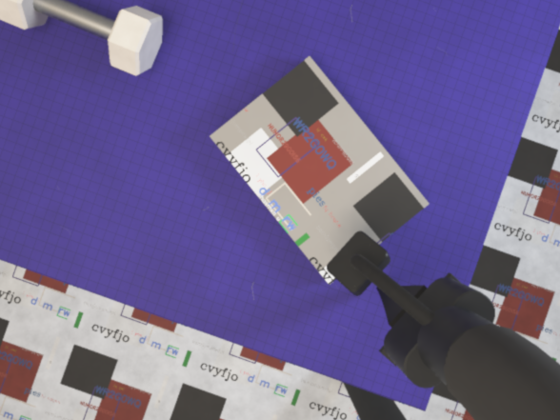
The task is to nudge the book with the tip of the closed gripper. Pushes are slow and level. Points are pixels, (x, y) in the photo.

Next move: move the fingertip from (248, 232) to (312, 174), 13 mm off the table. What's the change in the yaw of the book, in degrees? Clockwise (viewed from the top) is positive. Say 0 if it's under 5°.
0
